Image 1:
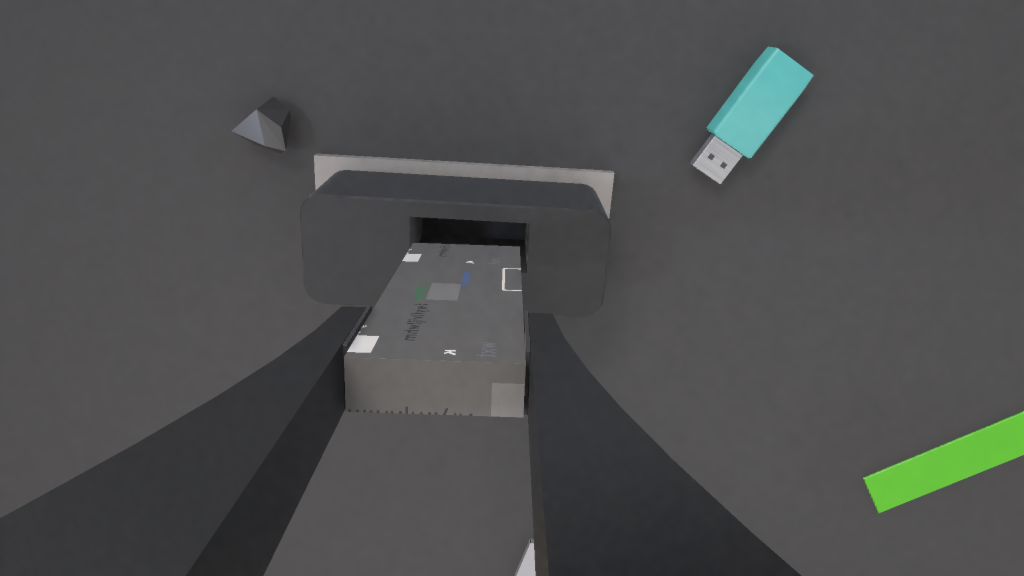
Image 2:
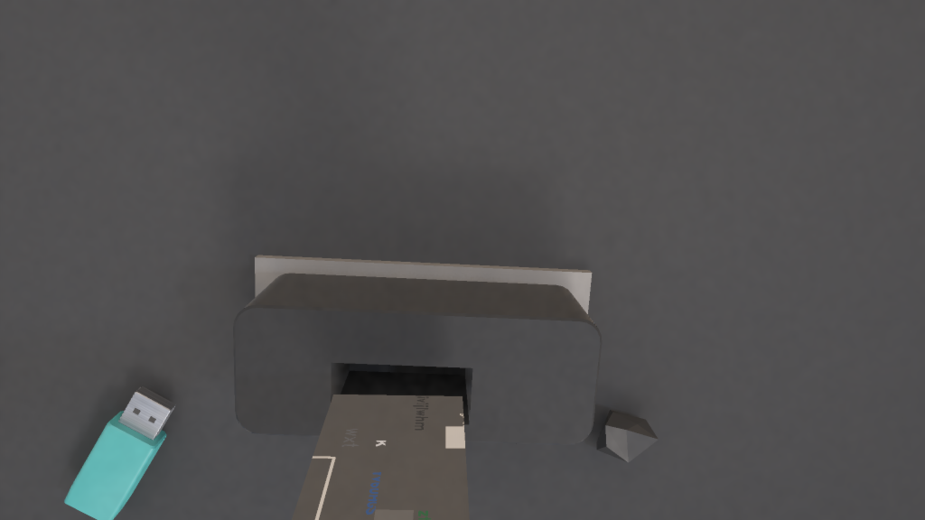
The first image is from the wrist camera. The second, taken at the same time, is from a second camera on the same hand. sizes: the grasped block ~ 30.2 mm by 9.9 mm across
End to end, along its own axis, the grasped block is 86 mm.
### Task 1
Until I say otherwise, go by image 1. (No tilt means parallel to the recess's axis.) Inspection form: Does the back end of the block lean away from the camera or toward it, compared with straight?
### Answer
The back end leans 5° toward the camera.
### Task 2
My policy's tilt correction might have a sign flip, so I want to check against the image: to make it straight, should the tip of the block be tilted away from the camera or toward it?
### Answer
The tip should be tilted toward the camera.
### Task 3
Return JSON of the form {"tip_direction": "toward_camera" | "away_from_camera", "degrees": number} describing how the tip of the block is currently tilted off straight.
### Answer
{"tip_direction": "away_from_camera", "degrees": 5}
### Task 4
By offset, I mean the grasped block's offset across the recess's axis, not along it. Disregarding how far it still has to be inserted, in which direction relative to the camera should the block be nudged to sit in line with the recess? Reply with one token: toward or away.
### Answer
toward
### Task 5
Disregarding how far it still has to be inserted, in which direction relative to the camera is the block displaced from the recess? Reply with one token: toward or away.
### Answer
away
